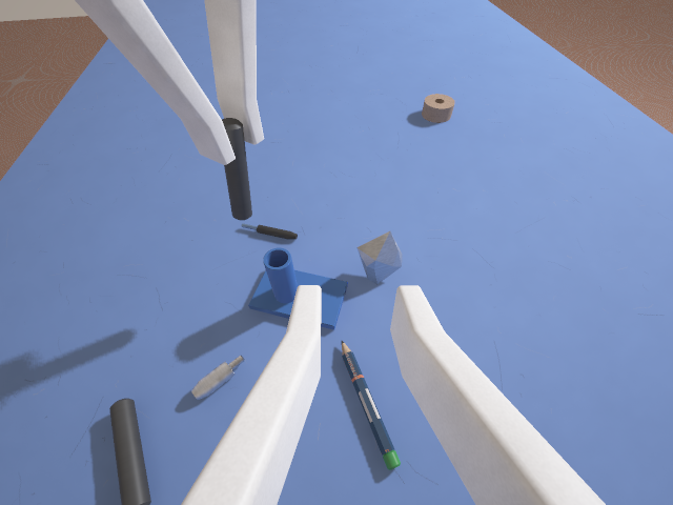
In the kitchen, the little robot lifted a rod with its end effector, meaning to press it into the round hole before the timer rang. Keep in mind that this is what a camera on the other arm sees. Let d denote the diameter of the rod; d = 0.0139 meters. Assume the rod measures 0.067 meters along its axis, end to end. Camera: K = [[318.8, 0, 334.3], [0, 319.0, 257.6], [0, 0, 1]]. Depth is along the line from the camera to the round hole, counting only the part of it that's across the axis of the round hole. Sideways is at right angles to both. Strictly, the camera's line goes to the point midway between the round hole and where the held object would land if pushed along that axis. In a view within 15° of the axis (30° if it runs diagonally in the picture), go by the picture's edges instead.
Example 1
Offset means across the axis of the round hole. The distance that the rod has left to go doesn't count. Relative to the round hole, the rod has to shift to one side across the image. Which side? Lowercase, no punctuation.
right

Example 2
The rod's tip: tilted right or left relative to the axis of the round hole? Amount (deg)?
left, 9.0°

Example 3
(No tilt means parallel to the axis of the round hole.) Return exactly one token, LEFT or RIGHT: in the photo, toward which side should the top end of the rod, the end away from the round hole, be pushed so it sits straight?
LEFT

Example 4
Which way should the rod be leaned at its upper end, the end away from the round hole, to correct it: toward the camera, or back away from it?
Toward the camera

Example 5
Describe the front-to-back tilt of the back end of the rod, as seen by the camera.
Leaning away from the camera

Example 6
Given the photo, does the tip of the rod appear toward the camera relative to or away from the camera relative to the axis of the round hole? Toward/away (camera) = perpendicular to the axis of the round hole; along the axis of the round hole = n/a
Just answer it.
away

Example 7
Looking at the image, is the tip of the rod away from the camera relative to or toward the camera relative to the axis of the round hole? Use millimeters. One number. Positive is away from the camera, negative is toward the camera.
31

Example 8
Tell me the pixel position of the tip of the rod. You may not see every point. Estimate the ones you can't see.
[242, 216]

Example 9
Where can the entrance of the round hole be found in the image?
[277, 258]

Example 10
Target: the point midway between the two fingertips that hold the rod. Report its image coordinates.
[232, 145]

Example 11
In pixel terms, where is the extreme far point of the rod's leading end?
[241, 212]

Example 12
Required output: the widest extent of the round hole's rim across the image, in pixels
22 px

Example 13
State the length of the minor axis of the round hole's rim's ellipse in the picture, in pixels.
17 px

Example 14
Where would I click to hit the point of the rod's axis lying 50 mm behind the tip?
[233, 149]

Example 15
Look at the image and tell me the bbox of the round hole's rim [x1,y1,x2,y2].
[266, 249, 288, 267]

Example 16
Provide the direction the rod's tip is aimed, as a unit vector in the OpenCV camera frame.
[-0.09, 0.71, 0.69]

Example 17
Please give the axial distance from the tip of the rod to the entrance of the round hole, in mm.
18 mm

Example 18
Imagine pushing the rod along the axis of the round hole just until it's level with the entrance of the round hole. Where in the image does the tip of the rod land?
[248, 233]

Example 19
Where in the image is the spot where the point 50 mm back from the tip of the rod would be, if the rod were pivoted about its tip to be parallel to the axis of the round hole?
[221, 155]

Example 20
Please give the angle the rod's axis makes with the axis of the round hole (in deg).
10.8°
